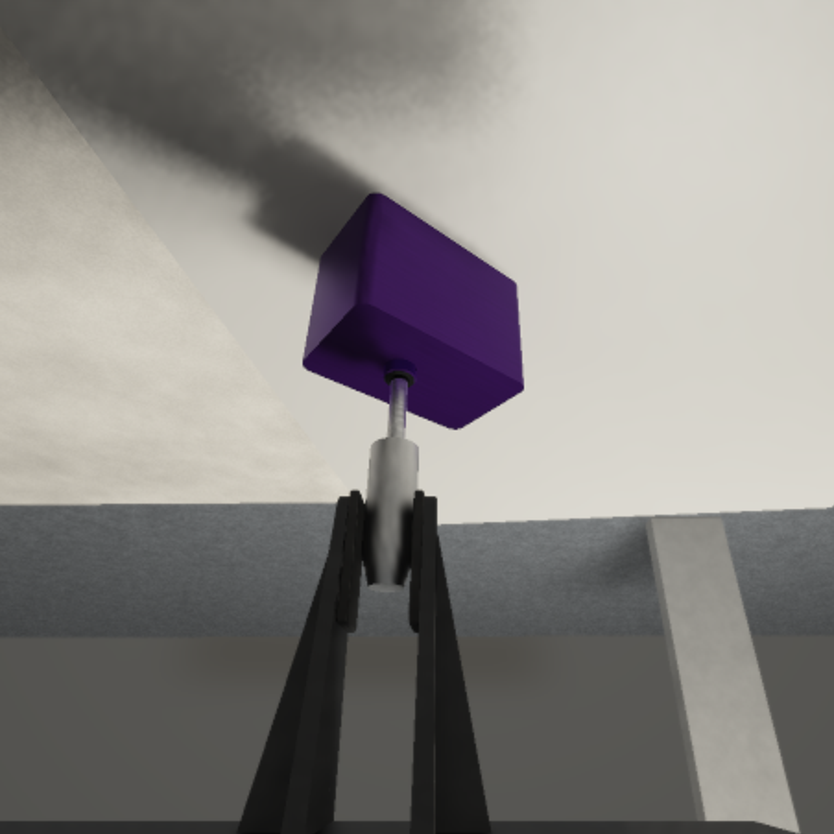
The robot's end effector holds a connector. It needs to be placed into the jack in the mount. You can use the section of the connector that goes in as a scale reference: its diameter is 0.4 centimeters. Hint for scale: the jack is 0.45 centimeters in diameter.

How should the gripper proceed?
It's lined up and straight, so push it straight in.
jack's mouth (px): [399, 379]
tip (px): [399, 381]
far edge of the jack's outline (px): [399, 385]
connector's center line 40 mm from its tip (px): [388, 547]
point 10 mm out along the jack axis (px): [397, 416]
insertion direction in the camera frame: [0.00, -0.88, 0.48]
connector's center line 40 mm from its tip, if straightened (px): [388, 547]
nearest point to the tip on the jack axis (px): [399, 381]
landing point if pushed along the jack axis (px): [399, 379]
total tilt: 0 degrees
